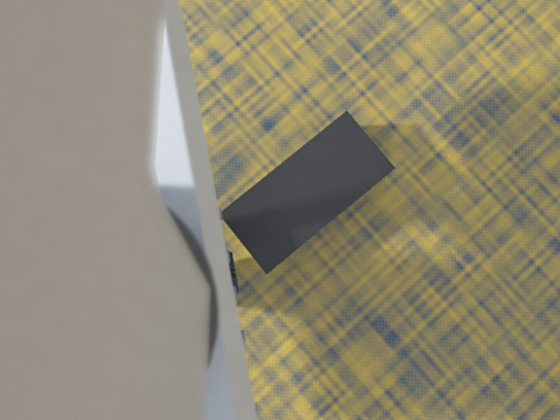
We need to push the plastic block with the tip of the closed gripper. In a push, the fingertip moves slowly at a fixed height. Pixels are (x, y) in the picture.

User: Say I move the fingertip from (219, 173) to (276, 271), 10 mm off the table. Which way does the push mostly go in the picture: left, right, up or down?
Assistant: down

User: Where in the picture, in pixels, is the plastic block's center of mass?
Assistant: (306, 194)

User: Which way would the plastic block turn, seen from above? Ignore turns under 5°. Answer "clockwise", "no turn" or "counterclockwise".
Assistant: counterclockwise
